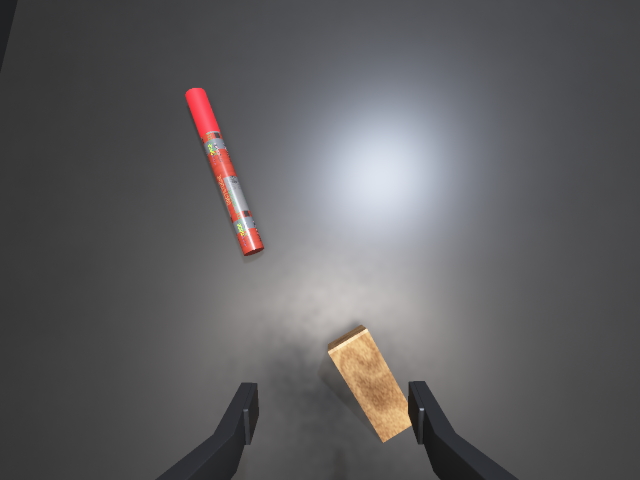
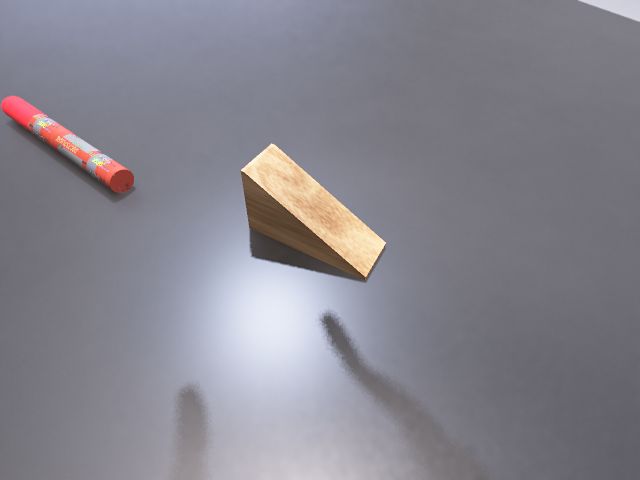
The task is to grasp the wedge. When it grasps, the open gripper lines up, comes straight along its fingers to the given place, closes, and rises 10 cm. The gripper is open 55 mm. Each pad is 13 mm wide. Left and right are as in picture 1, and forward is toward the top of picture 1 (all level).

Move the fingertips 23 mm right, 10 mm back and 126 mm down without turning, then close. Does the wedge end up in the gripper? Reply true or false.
true

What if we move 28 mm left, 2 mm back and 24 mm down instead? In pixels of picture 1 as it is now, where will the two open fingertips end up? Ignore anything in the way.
(205, 388) and (331, 387)

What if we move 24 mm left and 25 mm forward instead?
(198, 329) and (341, 327)

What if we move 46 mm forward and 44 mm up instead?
(231, 259) and (435, 256)

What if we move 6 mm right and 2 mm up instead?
(273, 399) and (425, 398)
